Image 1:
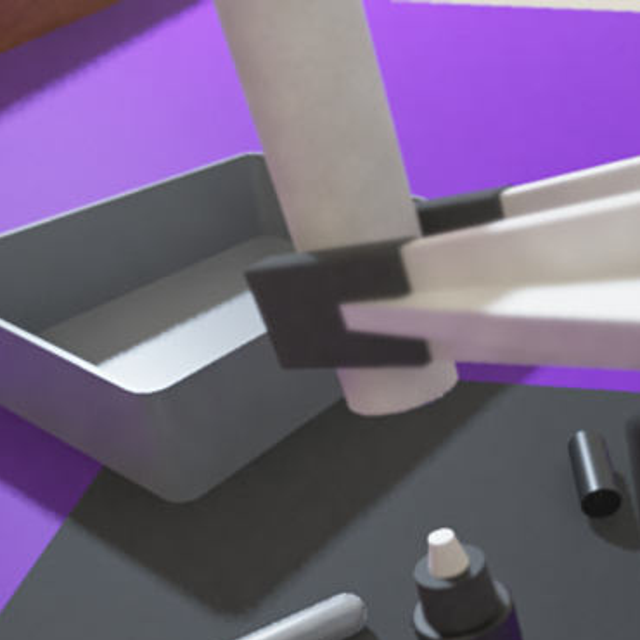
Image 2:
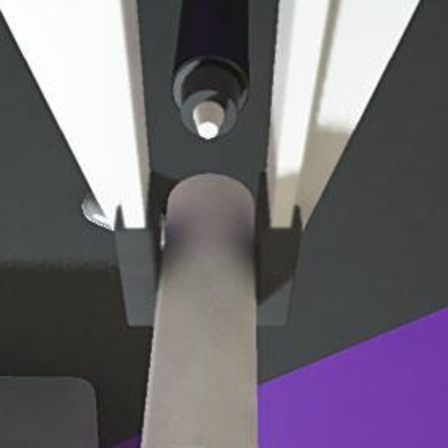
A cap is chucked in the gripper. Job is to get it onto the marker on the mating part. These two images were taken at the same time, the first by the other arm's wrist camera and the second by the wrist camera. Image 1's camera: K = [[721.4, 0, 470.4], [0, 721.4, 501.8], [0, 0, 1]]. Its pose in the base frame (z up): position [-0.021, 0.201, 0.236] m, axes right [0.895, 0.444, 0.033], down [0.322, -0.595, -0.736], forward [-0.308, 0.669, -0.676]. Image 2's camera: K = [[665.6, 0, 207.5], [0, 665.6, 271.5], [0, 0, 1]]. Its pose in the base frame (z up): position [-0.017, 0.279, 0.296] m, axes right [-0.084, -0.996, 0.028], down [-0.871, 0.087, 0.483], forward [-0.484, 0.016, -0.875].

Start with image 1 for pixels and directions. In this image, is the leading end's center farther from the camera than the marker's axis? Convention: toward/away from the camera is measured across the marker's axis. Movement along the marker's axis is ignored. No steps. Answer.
No

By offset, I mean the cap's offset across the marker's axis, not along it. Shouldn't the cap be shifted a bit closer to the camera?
No

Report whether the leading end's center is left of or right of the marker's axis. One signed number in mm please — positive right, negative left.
0.8

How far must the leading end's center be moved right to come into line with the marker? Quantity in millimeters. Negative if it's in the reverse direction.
-0.8

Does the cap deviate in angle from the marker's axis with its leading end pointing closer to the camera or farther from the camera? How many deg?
0 degrees
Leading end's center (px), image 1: [403, 391]
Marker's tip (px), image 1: [440, 536]
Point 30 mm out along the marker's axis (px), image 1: [393, 375]
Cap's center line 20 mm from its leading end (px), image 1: [364, 259]
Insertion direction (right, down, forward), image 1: [0.22, 0.85, 0.48]
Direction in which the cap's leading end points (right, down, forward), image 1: [0.23, 0.85, 0.47]
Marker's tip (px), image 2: [207, 130]
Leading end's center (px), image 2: [210, 205]
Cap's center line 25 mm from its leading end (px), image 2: [206, 304]
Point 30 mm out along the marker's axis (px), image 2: [202, 221]
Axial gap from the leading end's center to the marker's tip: 28.0 mm
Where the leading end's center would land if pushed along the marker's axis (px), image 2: [214, 121]
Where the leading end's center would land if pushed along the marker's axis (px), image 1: [447, 543]

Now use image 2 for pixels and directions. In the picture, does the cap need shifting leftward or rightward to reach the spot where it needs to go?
It needs shifting leftward.

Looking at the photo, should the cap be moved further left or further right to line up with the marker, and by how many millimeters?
Further left, 1.5 mm
